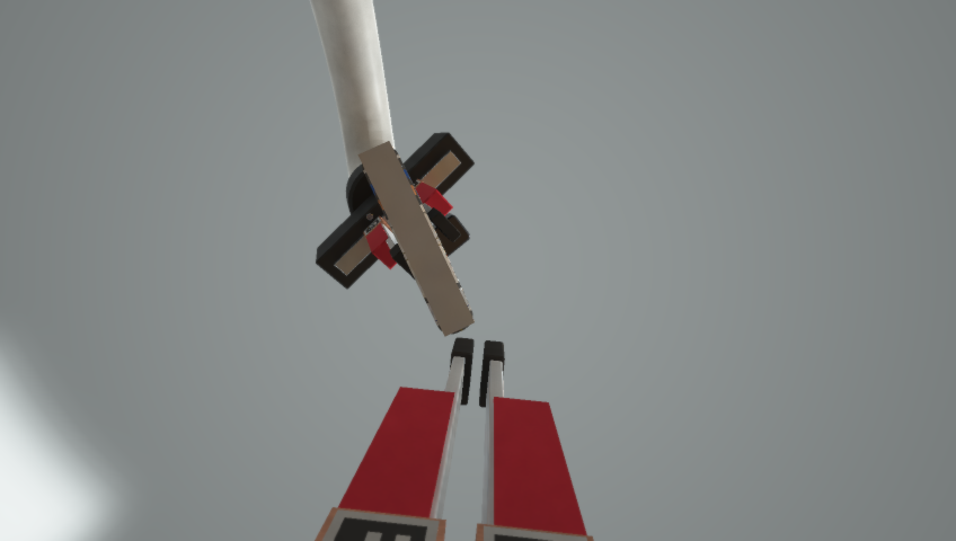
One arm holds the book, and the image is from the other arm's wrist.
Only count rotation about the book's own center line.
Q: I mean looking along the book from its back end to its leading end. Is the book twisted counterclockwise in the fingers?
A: yes
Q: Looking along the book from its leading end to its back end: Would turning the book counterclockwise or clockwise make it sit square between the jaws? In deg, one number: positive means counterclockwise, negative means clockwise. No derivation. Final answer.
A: +20
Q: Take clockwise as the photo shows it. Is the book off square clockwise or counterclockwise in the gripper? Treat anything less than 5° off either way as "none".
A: clockwise
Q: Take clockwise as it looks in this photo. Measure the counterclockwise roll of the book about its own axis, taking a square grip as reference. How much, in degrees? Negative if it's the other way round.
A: -20
